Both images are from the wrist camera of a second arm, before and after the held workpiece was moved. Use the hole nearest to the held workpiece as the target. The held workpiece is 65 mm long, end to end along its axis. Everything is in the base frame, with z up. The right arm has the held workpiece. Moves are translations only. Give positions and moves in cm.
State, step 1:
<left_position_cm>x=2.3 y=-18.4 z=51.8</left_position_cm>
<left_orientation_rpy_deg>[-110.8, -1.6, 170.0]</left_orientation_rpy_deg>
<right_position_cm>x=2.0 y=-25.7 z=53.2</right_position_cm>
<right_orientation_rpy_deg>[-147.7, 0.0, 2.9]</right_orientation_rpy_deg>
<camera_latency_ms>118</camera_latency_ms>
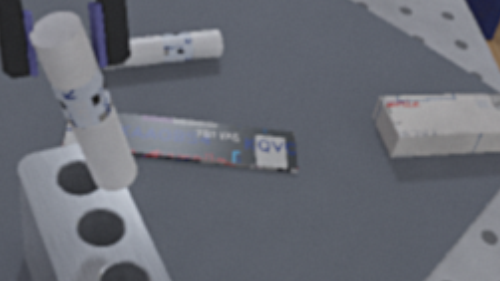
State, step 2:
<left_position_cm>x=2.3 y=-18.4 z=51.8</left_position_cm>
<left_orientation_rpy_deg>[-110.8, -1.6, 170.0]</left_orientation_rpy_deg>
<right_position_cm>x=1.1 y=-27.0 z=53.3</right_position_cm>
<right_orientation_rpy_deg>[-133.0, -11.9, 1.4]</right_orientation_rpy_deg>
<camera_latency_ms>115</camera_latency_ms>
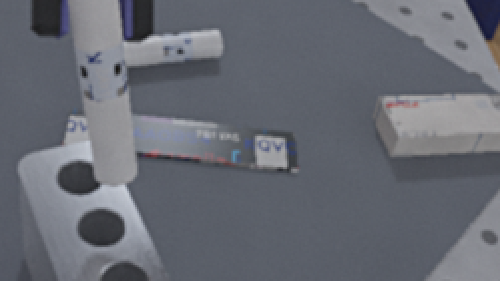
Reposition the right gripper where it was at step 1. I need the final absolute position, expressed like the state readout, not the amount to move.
x=2.0 y=-25.7 z=53.2

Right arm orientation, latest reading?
[-133.0, -11.9, 1.4]
